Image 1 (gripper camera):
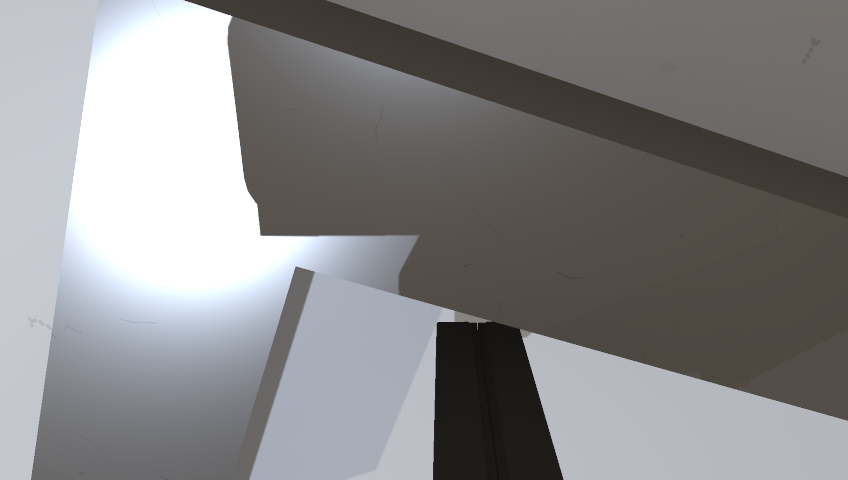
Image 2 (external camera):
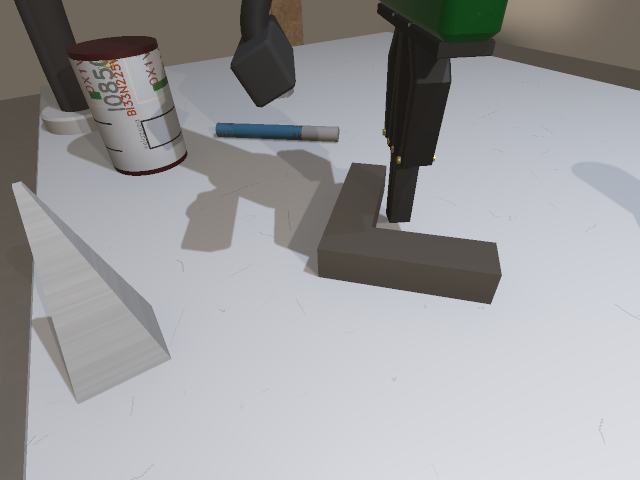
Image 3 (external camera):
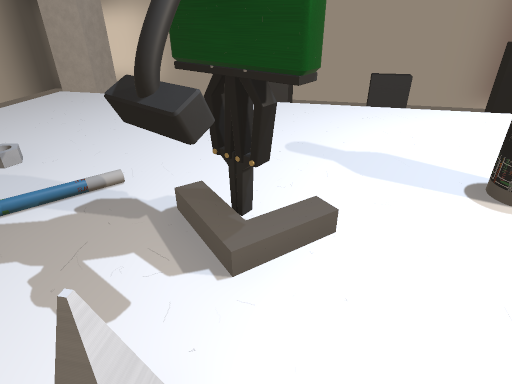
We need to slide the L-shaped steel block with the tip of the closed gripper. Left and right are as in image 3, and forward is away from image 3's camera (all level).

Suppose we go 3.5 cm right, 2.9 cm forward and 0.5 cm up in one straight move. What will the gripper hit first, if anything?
Nothing
